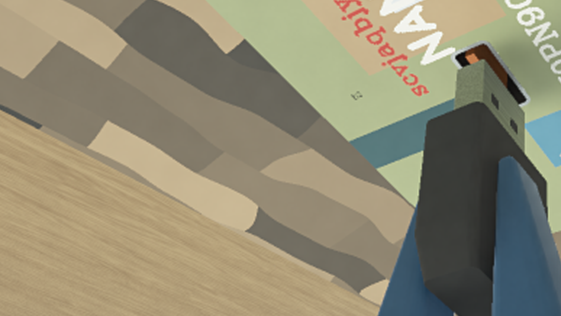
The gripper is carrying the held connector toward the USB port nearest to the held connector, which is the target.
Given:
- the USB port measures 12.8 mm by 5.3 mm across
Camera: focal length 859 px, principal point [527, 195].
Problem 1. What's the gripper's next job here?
It's lined up and straight, so push it straight in.

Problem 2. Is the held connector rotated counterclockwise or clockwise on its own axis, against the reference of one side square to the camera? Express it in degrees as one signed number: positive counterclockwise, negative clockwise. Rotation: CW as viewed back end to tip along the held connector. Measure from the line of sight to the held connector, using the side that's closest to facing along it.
32
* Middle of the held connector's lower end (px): [491, 91]
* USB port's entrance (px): [491, 78]
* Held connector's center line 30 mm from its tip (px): [484, 260]
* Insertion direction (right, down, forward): [0.00, -0.76, 0.65]
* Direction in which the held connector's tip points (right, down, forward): [0.00, -0.76, 0.65]

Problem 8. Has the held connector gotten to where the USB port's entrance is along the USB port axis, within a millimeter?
No
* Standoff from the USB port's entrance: 2.8 mm
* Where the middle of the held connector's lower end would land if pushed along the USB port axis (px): [492, 78]
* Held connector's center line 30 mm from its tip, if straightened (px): [484, 260]
